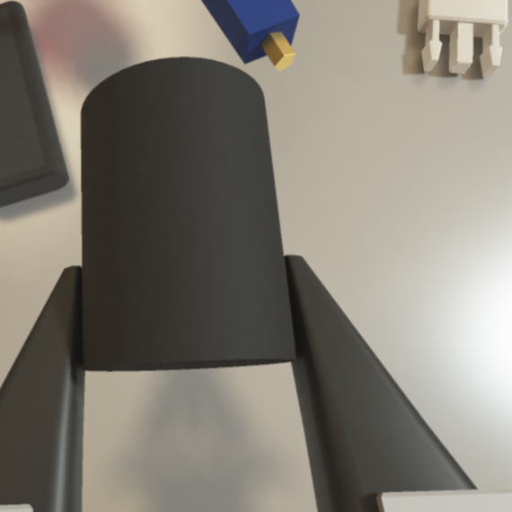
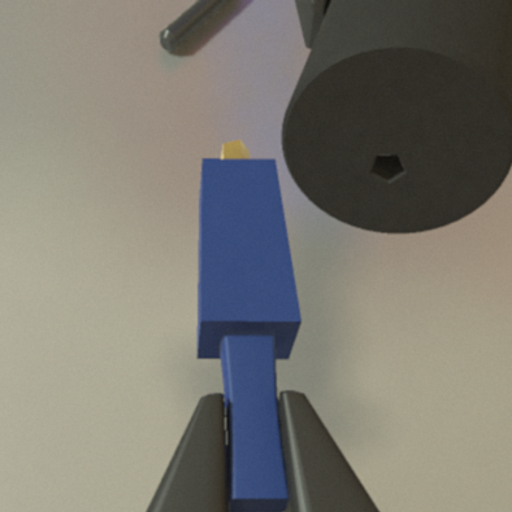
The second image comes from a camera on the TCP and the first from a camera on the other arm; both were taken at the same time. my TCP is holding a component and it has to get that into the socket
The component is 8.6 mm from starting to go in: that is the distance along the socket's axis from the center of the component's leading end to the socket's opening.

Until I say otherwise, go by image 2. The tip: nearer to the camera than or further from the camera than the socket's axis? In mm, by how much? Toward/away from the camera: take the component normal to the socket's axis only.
nearer, 2 mm
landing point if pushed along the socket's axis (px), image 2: (250, 114)
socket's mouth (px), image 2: (387, 168)
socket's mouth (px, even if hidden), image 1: (169, 122)
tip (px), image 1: (285, 62)

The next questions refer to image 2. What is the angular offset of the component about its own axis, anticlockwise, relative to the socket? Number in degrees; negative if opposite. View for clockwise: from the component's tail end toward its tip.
-2
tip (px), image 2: (234, 150)

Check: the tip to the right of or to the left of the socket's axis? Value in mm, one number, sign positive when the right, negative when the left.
-22

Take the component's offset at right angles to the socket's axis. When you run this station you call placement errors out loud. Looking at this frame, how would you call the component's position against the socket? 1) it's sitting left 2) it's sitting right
1
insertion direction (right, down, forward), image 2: [0.33, -0.79, 0.52]
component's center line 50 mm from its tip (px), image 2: (256, 484)
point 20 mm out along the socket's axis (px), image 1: (164, 32)
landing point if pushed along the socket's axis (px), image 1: (290, 103)
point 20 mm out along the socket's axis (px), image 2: (362, 262)

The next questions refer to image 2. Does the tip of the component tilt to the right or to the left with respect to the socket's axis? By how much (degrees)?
left, 20 degrees

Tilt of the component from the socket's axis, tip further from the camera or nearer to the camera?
nearer

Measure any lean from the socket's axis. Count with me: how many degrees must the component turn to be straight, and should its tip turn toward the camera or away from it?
3 degrees, away from the camera.
